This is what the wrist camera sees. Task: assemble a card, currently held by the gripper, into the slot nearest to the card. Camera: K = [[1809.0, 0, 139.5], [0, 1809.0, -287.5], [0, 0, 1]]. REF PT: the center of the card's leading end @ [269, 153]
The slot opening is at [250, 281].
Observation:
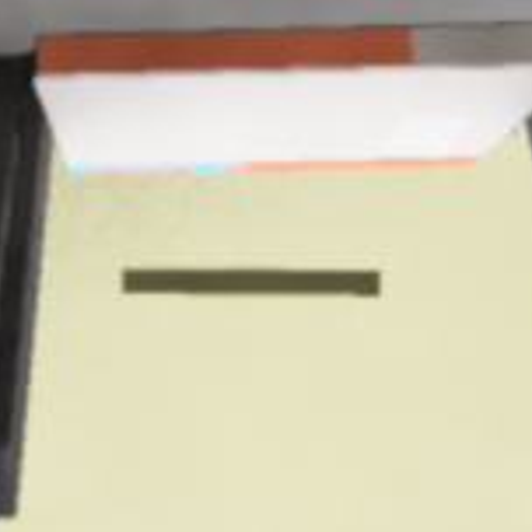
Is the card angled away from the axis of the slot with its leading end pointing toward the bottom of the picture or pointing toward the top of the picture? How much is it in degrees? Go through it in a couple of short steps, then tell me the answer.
Leading end at [269, 153]
30 mm back along its center line: [303, 58]
If it were straight, that would be at [268, 81]
The difference has a component of 23.7 px toward the top of the picture
At about 22.41 px/mm, that's 23.7 / 22.41 = 1.1 mm
Its rear end leans asin(1.1 / 30) = 2° that way, so its leading end points toward the bottom of the picture
Final answer: 2° down
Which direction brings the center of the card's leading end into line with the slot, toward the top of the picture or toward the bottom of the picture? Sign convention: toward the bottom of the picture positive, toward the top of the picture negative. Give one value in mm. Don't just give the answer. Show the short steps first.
Leading end at [269, 153], slot at [250, 281]
Gap along the axis ≈ 65.9 mm
Pushed straight in, it lands at [270, 228]
Its miss has a component of 52.4 px toward the top of the picture
Scale that way ≈ 11.06 px/mm
Offset = 52.4 / 11.06 = 4.7 mm
Final answer: 4.7
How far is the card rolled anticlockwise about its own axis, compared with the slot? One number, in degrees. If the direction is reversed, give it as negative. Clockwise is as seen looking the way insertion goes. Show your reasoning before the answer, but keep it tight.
Across its leading end, its midline runs from [71, 158] to [468, 149]
Matched to the slot, that would run from [71, 151] to [468, 156]
So it's rolled about 2° anticlockwise
Final answer: 2
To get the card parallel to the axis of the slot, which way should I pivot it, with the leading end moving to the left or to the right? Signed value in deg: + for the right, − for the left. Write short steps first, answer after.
Leading end at [269, 153]
30 mm back along its center line: [303, 58]
If it were straight, that would be at [268, 81]
The difference has a component of 35.4 px to the right
At about 22.29 px/mm, that's 35.4 / 22.29 = 1.6 mm
Its rear end leans asin(1.6 / 30) = 3° that way, so its leading end points to the left
Final answer: 3
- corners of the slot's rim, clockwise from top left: [120, 265], [380, 268], [381, 296], [120, 294]
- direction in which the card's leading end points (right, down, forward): [0.02, 0.37, 0.93]
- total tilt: 4°
